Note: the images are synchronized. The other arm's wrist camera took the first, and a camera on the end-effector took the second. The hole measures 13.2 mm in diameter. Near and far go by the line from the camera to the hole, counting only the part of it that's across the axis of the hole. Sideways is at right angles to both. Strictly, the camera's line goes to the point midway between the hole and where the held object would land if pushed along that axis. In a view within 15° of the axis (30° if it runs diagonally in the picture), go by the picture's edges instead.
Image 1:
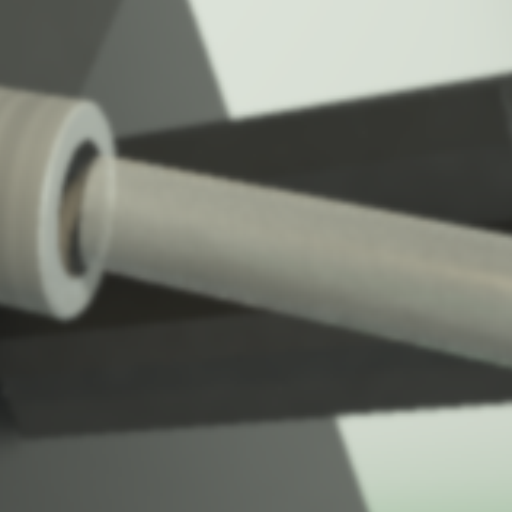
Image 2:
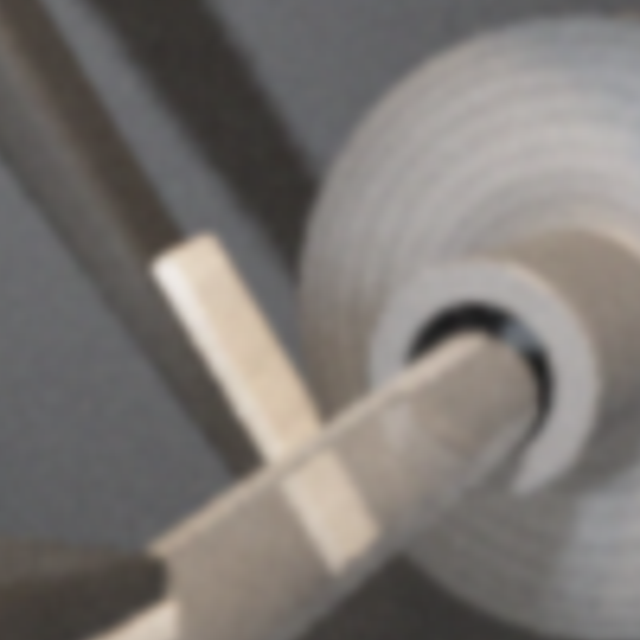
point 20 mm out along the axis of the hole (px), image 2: (403, 415)
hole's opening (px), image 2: (478, 380)
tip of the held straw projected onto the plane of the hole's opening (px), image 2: (482, 393)
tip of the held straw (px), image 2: (479, 395)
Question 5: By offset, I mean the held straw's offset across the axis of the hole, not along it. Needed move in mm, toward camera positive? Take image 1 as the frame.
1.2 mm
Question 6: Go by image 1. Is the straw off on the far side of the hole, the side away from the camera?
Yes
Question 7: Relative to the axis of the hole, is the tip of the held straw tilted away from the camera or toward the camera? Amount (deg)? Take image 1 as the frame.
5 degrees toward
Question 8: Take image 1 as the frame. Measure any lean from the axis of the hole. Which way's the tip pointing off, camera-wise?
Toward the camera.
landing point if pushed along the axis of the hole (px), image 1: (86, 208)
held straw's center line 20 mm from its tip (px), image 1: (313, 257)
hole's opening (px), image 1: (82, 208)
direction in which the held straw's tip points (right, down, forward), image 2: [0.43, -0.03, 0.90]
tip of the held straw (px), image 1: (95, 210)
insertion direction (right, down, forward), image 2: [0.43, 0.05, 0.90]
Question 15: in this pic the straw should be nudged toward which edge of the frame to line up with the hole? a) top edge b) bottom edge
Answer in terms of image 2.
a
